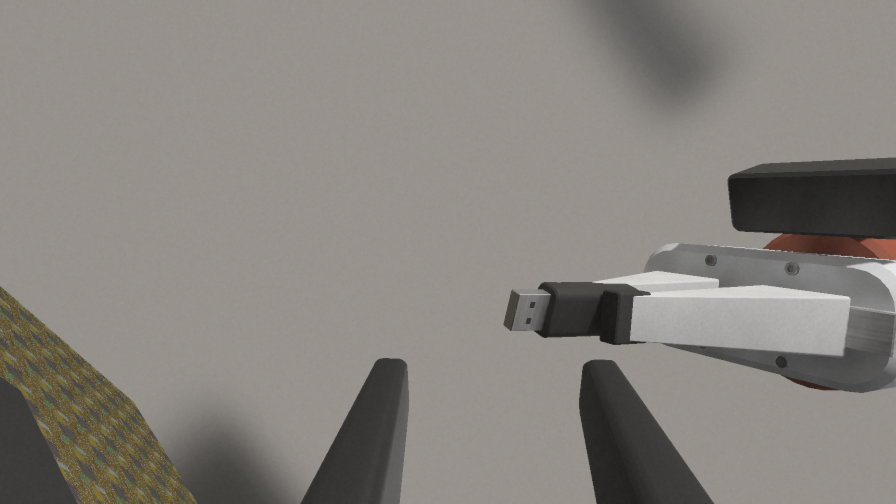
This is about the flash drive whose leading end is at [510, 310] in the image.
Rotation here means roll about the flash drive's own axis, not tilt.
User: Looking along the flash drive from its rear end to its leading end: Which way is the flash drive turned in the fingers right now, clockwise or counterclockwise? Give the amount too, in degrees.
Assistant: Counterclockwise, 14°
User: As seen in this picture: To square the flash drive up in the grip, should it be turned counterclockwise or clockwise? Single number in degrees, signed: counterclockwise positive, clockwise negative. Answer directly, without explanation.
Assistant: 14
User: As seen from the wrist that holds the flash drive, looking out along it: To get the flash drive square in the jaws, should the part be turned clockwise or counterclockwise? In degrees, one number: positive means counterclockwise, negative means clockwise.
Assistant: -14
